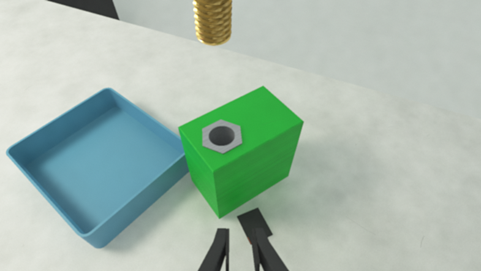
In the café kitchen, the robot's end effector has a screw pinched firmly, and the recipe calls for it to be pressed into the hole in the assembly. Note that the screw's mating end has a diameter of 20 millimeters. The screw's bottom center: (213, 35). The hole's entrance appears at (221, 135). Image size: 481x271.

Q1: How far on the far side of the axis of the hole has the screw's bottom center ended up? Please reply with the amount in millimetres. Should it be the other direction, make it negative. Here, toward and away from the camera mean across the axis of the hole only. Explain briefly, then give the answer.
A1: Bottom at (213, 35), hole at (221, 135)
Gap along the axis ≈ 84.7 mm
Pushed straight in, it lands at (221, 136)
Its miss has a component of 0.8 px closer to the camera
Scale that way ≈ 0.94 px/mm
Offset = 0.8 / 0.94 = 0.9 mm
=> -0.9
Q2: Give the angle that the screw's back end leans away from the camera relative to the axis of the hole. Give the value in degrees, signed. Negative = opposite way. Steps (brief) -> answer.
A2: Bottom at (213, 35)
10 mm back along its center line: (213, 17)
If it were straight, that would be at (212, 17)
The difference has a component of 0.6 px closer to the camera
At about 1.02 px/mm, that's 0.6 / 1.02 = 0.6 mm
Its back end leans asin(0.6 / 10) = 3° that way, so its bottom points farther from the camera
=> -3
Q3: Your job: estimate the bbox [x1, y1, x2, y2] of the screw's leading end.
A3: [197, 25, 230, 45]
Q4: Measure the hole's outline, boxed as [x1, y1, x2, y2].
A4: [208, 125, 234, 146]
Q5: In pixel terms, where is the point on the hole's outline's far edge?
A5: (221, 125)
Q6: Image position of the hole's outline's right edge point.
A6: (234, 134)
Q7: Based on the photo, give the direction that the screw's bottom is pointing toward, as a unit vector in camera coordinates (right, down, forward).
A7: [-0.02, 0.50, 0.87]
